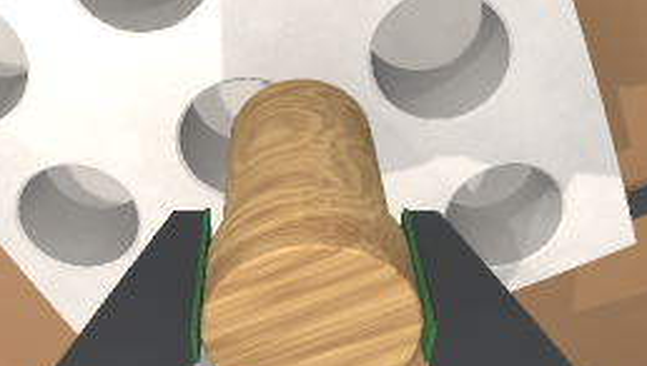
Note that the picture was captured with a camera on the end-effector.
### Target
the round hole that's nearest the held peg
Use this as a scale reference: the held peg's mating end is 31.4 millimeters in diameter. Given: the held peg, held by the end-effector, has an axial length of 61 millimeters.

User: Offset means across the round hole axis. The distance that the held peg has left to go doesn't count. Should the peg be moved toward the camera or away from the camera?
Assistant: away from the camera
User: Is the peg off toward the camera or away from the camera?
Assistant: toward the camera
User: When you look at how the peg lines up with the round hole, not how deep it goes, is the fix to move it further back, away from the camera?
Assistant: Yes
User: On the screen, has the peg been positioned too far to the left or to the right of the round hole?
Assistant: It has been positioned too far to the right.
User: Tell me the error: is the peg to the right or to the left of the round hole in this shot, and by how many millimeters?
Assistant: To the right, 12 millimeters
